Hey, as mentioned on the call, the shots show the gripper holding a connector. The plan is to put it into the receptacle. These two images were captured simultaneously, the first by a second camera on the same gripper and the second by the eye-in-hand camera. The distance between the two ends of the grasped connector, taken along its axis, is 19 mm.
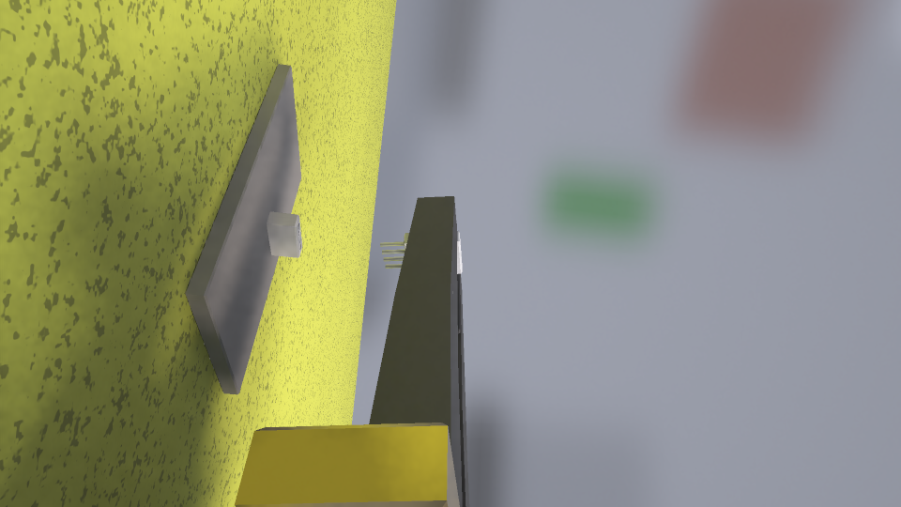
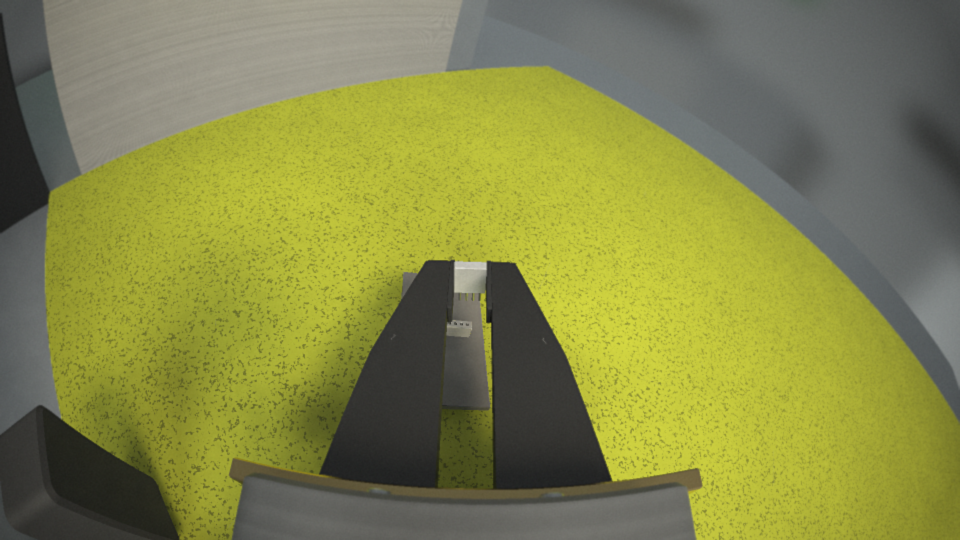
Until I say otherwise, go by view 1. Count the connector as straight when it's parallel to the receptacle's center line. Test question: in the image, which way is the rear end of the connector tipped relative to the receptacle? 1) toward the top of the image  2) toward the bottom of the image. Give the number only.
1

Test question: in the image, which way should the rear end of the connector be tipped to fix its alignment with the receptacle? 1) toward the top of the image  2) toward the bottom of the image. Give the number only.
2

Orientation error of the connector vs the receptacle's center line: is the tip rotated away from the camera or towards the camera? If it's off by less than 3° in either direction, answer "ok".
away

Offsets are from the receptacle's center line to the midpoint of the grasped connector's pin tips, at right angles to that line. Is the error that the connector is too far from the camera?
No

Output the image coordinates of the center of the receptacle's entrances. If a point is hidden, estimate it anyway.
(299, 237)

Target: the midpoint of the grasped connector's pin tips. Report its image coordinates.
(383, 255)

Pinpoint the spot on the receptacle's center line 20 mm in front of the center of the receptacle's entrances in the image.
(382, 245)

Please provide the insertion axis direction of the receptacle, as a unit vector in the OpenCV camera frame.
[-0.99, -0.11, -0.09]

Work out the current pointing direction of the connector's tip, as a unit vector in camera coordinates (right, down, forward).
[-1.00, 0.04, 0.04]

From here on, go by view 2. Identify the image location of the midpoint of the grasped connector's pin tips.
(469, 299)

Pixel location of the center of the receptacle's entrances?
(458, 323)

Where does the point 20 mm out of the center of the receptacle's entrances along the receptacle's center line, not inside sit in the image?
(468, 294)

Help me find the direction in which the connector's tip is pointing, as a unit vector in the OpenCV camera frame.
[-0.04, 0.70, 0.71]

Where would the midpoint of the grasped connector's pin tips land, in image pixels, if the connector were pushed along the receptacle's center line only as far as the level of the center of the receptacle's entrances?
(459, 329)

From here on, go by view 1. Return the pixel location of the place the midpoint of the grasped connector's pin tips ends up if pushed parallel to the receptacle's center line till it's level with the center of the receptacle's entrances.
(297, 246)
